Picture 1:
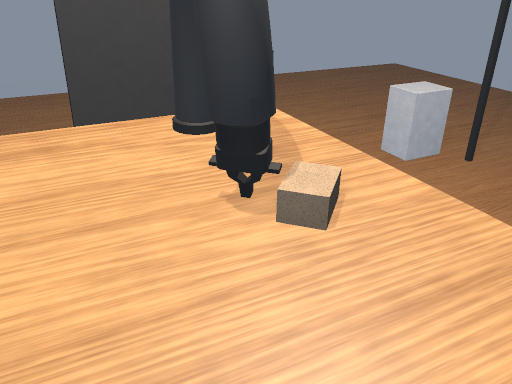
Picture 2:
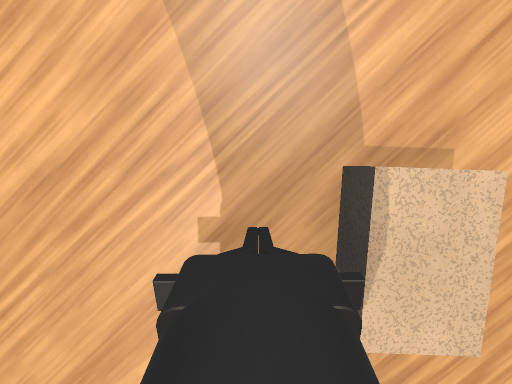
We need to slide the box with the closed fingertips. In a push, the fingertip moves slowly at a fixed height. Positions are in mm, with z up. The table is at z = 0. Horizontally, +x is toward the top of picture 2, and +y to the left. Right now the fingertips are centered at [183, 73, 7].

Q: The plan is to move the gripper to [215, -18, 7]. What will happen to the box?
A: It slides, and turns clockwise by about 40° (seen from above).
